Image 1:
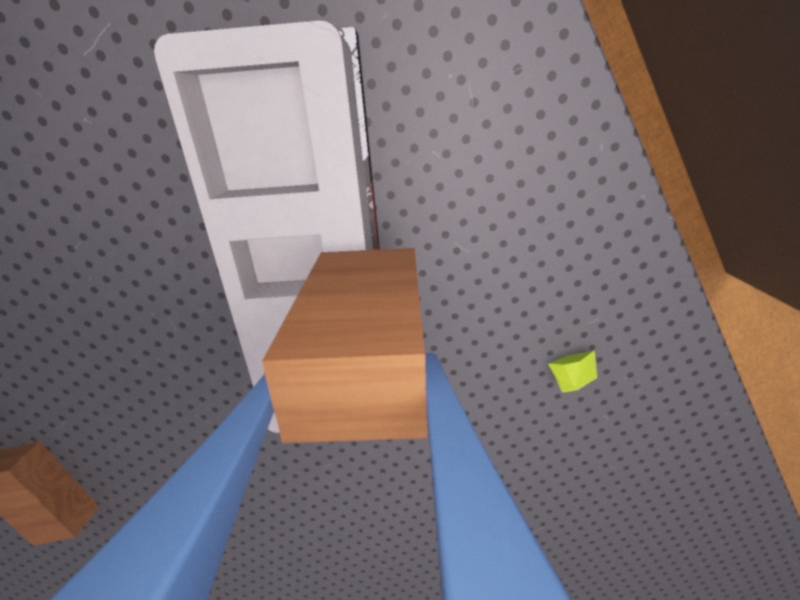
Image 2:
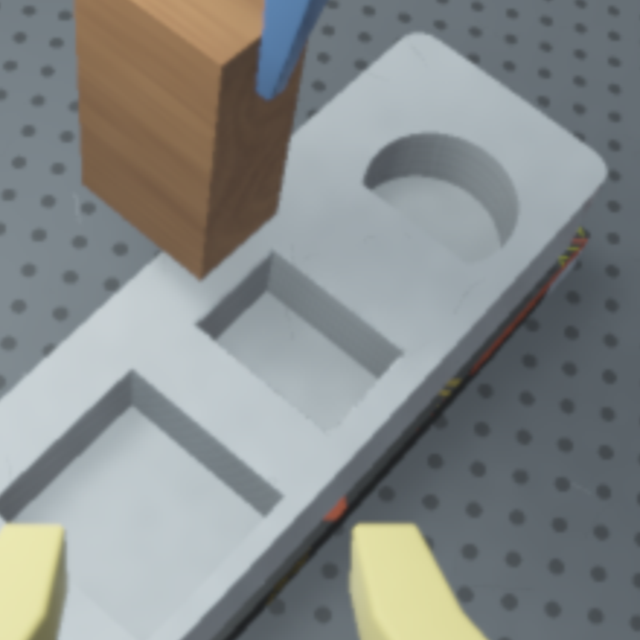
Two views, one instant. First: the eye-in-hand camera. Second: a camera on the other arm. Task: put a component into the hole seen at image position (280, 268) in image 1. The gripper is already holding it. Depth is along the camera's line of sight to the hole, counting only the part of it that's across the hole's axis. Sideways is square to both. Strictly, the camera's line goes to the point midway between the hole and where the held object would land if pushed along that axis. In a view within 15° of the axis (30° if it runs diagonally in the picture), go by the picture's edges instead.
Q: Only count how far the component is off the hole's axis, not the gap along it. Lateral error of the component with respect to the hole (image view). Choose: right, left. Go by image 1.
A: Right
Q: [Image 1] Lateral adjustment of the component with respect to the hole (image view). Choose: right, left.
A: Left
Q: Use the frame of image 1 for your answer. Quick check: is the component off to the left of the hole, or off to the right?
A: It's off to the right.
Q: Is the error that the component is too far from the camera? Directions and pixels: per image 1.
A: No
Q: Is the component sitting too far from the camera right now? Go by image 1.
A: No
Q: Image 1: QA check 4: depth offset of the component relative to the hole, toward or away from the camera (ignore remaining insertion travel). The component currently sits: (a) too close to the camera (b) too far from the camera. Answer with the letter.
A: a
